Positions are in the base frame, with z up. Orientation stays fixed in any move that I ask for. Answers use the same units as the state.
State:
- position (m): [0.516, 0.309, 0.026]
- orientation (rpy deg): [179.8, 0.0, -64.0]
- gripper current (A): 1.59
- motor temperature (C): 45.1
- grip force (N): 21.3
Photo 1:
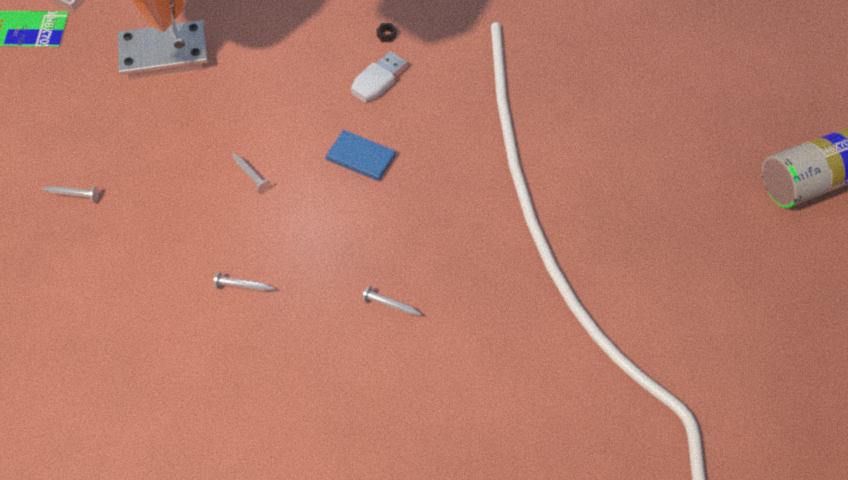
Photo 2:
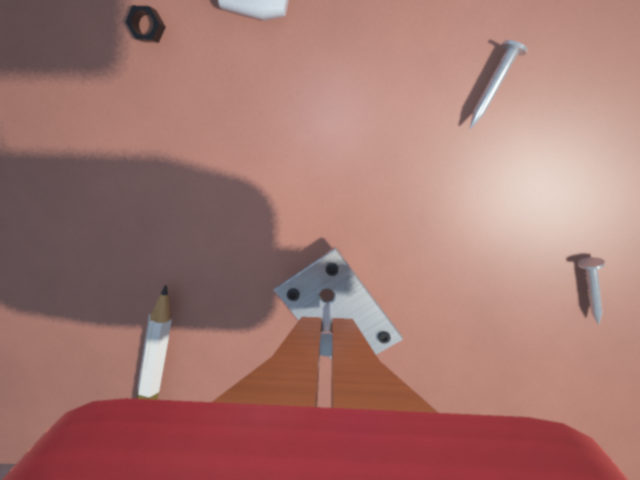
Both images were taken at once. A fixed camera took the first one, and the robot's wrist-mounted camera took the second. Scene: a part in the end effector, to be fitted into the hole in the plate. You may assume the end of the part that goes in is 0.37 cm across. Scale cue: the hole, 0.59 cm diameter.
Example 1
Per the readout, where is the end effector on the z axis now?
0.026
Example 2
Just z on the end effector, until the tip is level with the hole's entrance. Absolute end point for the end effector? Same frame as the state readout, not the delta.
[0.516, 0.309, 0.023]
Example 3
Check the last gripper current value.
1.59 A
